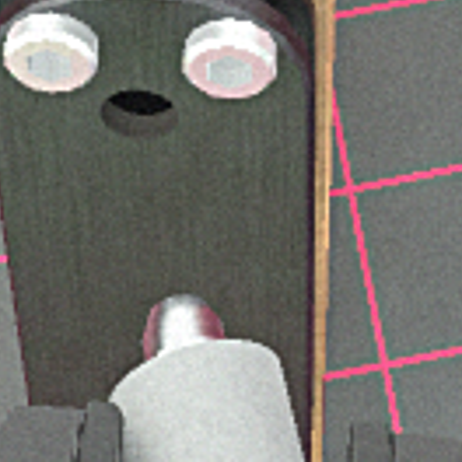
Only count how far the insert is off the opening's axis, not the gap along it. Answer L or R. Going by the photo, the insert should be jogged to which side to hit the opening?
L
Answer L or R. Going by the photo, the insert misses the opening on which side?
R
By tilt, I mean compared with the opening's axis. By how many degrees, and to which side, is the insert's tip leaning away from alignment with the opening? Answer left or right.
18 degrees, left
